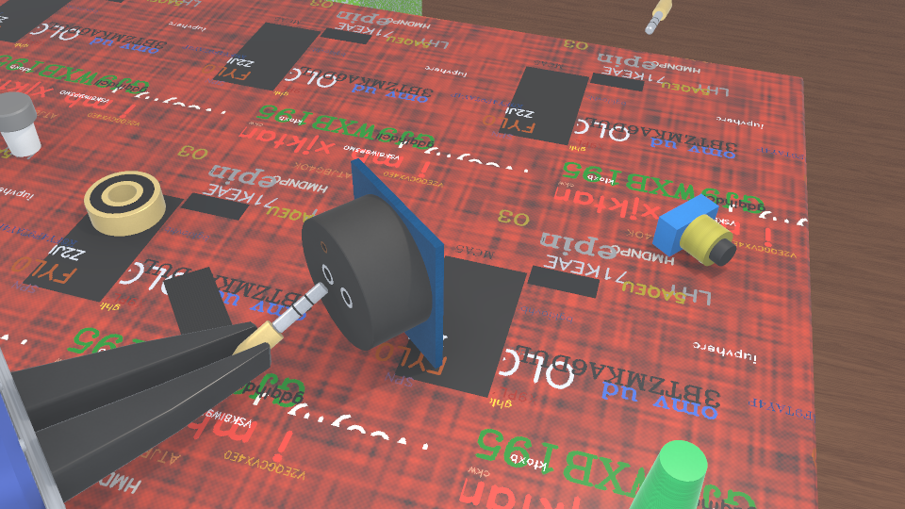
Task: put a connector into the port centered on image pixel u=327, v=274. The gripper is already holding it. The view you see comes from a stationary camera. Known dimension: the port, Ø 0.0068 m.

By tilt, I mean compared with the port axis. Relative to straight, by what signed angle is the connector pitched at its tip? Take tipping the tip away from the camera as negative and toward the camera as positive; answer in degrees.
+19°

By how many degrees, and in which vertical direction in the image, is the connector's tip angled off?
17° up

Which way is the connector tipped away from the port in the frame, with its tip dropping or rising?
rising

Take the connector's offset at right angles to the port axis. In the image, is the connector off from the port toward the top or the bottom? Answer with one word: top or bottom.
bottom

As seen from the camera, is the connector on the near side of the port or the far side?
far
